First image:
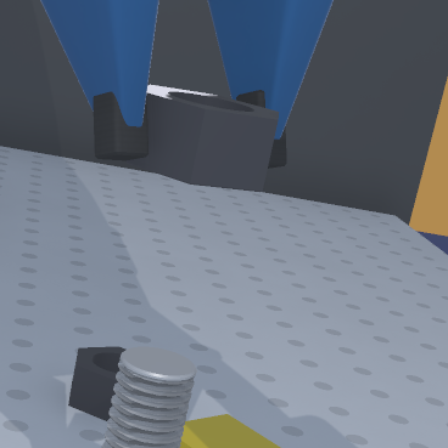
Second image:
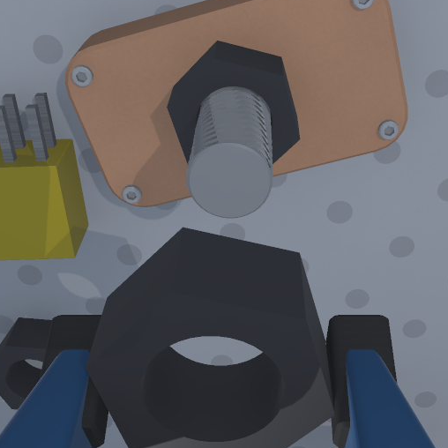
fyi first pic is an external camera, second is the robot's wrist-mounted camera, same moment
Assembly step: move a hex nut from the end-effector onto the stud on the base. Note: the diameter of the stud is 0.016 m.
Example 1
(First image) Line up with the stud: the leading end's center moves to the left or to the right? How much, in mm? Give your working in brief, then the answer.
Leading end at (197, 171), stud at (159, 360)
Gap along the axis ≈ 38.8 mm
Pushed straight on, it lands at (158, 360)
Its miss has a component of 1.1 px to the left
Scale that way ≈ 5.04 px/mm
Offset = 1.1 / 5.04 = 0.2 mm
=> 0.2 mm right
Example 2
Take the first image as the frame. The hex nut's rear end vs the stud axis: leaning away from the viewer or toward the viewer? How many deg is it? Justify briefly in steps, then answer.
If it were straight, the hex nut would be seen about 80° from end-on
It's seen about 80° from end-on
Its rear end leans 80 - 80 = 0°
=> 0°
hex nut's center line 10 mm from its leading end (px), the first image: (207, 120)
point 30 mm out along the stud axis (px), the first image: (189, 216)
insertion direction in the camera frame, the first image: [-0.20, 0.95, 0.23]
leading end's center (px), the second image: (218, 318)
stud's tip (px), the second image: (229, 182)
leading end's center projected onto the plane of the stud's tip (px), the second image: (229, 184)
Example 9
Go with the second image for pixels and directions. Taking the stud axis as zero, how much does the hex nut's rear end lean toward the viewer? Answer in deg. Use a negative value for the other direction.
0
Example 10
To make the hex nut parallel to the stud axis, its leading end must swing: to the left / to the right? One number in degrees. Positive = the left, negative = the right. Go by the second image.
0
